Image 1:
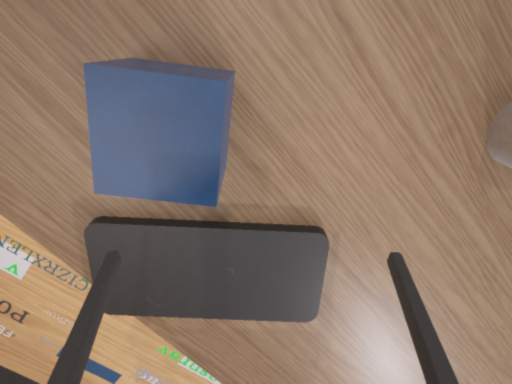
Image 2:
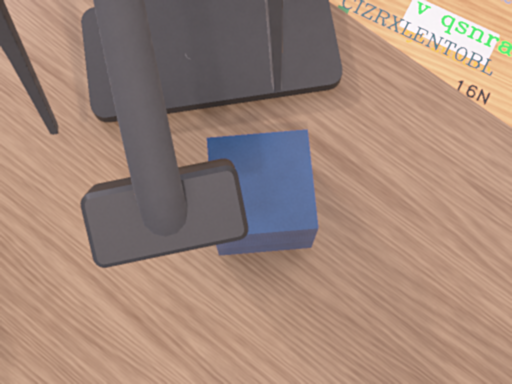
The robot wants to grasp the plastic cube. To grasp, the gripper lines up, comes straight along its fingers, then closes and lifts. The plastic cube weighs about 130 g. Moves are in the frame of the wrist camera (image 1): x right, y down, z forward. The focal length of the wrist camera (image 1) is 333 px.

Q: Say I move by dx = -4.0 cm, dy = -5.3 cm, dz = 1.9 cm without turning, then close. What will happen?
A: It's held firmly, and lifts cleanly.

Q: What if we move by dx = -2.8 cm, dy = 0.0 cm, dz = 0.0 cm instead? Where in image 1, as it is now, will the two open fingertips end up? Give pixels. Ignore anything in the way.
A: (50, 254) and (319, 256)

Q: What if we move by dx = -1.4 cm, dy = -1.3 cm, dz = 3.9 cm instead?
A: (122, 216) and (331, 217)

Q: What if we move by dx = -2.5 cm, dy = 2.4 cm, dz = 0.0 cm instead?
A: (57, 315) and (326, 316)
